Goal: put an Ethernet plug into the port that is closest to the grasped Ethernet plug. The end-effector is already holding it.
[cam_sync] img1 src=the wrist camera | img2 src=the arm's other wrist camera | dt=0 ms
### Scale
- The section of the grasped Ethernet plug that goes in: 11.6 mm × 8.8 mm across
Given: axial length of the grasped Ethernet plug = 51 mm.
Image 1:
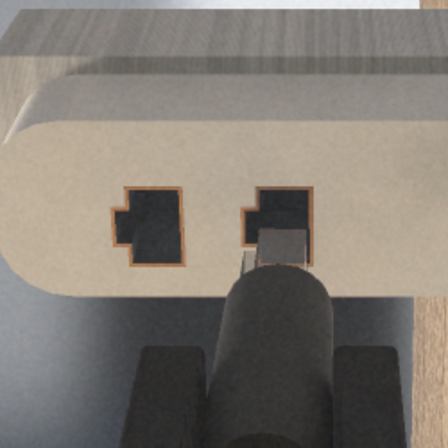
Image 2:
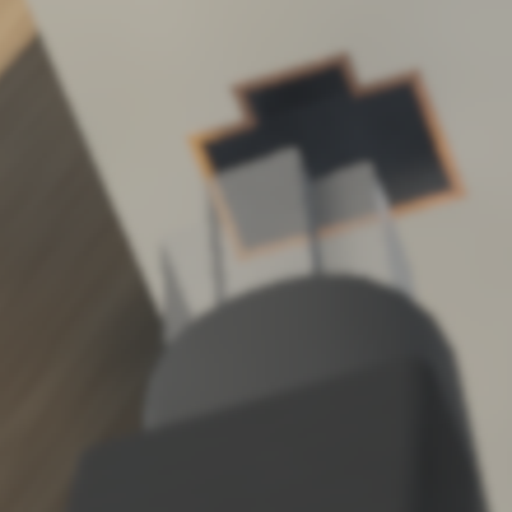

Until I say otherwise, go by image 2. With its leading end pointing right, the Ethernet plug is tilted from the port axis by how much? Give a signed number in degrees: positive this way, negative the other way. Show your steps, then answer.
Leading end at [285, 249]
10 mm back along its center line: [298, 346]
If it were straight, that would be at [273, 356]
The difference has a component of 23.4 px right
At about 20.19 px/mm, that's 23.4 / 20.19 = 1.2 mm
Its back end leans asin(1.2 / 10) = 7° that way, so its leading end points left
So: -7
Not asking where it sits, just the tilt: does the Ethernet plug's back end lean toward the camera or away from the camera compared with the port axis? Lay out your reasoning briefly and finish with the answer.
If it were straight, the Ethernet plug would be seen about 32° from end-on
It's seen about 29° from end-on
Its back end leans 32 - 29 = 3° toward the camera, so its leading end points away from the camera
So: toward
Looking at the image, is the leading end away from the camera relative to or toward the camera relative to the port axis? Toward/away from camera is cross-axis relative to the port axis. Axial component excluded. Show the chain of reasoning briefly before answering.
Image 2: leading end at [285, 249], port at [327, 166]
Image 1: leading end at [283, 266], port at [284, 227]
Let g be the gap along the axis, d the offset away from image 2's camera, and s the offset to the right in image 2
s ≈ -1.7 mm
In image 2 it looks 4.5 mm out along the axis: 0.51 g + 0.86 d + 0.01 s = 4.5
In image 1 it looks 0.2 mm across the axis (right is positive): 0.93 d + 0.37 s = 0.2
Solving: g = 7.4 mm, d = 0.9 mm
So: away
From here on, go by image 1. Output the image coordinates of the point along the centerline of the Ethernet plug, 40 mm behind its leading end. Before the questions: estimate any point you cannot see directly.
[268, 425]
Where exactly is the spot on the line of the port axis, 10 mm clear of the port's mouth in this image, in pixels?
[282, 264]
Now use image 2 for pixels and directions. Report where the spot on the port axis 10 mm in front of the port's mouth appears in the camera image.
[318, 264]
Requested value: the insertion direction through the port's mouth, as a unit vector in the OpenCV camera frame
[0.00, -0.37, 0.93]
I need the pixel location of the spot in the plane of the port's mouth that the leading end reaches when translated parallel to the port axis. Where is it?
[294, 176]
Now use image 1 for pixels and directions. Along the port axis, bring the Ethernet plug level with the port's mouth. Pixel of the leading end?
[285, 238]
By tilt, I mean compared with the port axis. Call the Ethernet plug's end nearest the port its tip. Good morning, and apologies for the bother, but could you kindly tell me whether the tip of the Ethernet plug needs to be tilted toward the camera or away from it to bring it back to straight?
Toward
